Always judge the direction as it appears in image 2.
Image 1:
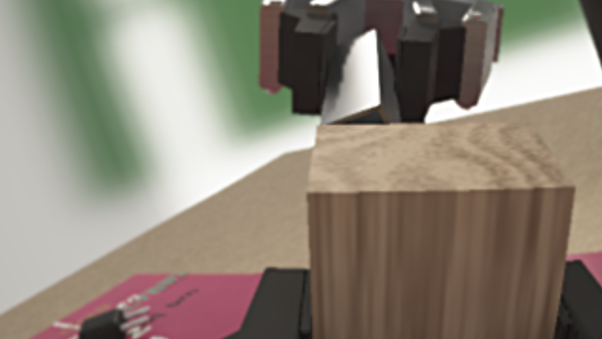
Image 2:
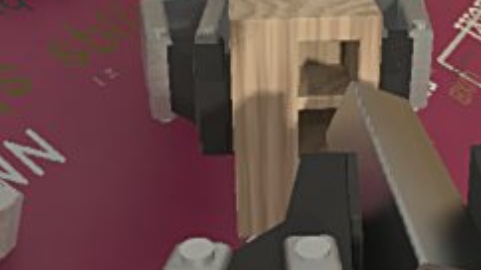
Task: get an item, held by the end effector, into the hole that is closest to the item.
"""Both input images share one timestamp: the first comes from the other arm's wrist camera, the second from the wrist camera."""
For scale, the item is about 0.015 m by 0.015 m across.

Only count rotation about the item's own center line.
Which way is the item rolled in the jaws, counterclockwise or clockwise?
clockwise
